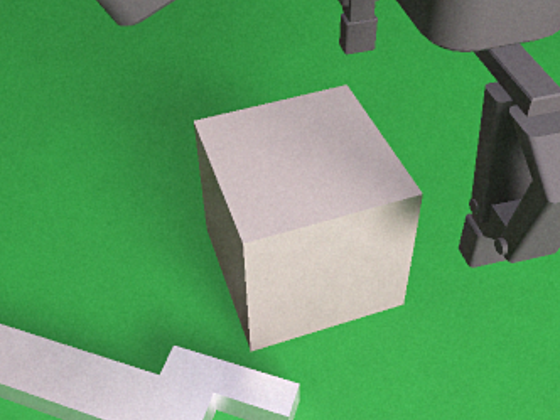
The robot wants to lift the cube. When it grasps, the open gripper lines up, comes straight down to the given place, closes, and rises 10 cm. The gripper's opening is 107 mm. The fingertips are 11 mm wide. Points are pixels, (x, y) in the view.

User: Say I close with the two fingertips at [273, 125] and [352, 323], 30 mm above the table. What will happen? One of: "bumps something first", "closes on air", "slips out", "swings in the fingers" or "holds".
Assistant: holds
